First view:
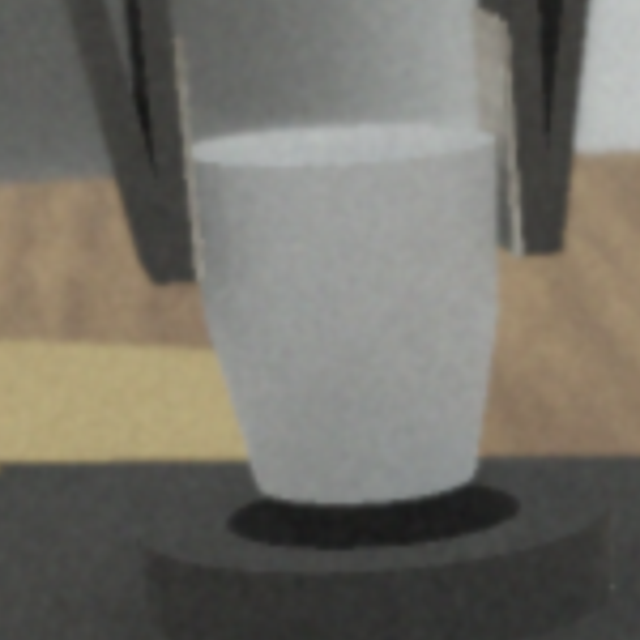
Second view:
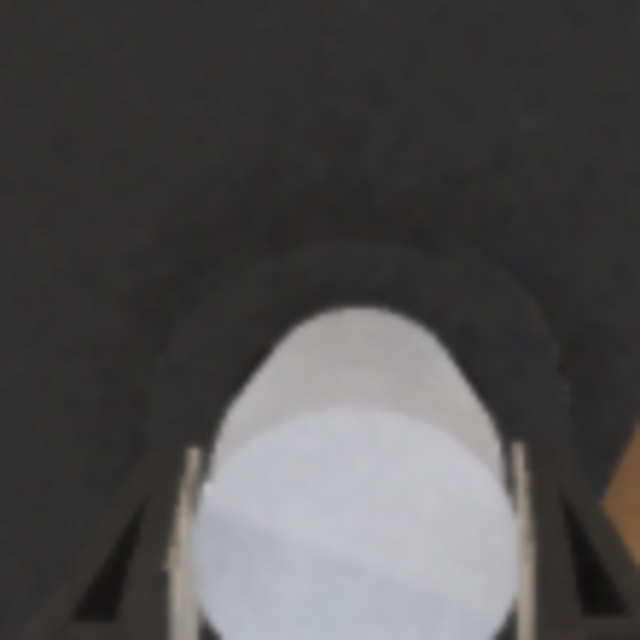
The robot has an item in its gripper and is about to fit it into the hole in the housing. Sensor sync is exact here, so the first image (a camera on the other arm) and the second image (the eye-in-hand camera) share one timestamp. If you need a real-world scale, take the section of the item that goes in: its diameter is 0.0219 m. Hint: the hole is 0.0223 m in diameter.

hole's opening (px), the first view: (374, 513)
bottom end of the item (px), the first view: (366, 477)
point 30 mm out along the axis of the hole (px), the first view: (341, 108)
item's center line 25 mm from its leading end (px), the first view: (339, 146)
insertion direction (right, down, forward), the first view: [0.03, 0.94, 0.35]
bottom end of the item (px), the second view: (360, 400)
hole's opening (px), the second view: (358, 440)
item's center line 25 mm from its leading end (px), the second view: (354, 556)
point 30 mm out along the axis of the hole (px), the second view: (351, 637)
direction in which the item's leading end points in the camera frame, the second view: [0.05, -0.36, 0.93]
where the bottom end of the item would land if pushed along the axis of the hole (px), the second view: (360, 391)
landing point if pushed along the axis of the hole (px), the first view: (368, 500)
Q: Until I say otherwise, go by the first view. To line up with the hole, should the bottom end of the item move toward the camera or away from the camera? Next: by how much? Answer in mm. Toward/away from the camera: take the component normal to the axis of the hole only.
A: toward, 4.5 mm
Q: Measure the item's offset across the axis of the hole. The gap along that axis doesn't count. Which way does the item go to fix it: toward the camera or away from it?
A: Toward the camera, 4.5 mm.
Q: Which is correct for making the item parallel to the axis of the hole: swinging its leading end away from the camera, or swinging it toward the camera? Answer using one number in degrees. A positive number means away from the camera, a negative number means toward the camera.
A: 0.0
